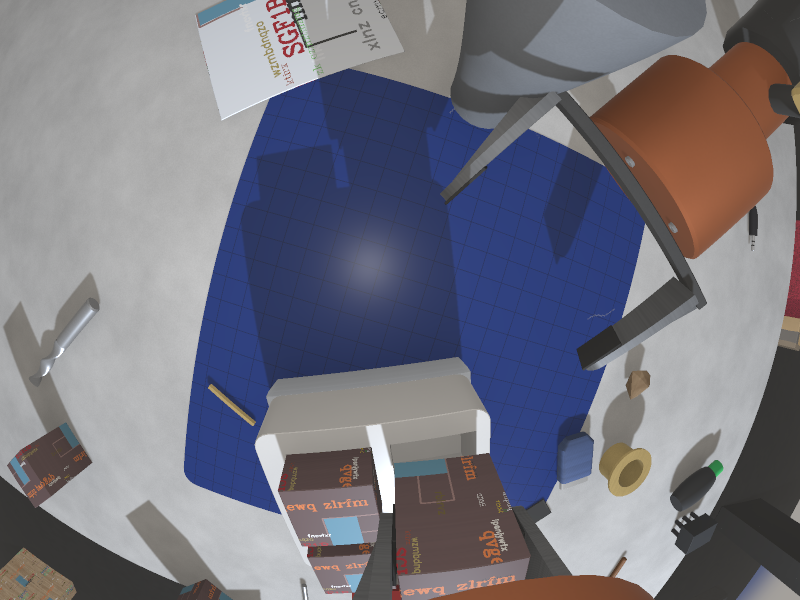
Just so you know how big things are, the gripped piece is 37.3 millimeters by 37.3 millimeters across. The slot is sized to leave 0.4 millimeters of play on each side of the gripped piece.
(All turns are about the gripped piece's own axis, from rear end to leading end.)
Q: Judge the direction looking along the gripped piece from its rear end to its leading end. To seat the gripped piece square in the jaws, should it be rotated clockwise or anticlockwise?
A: Clockwise
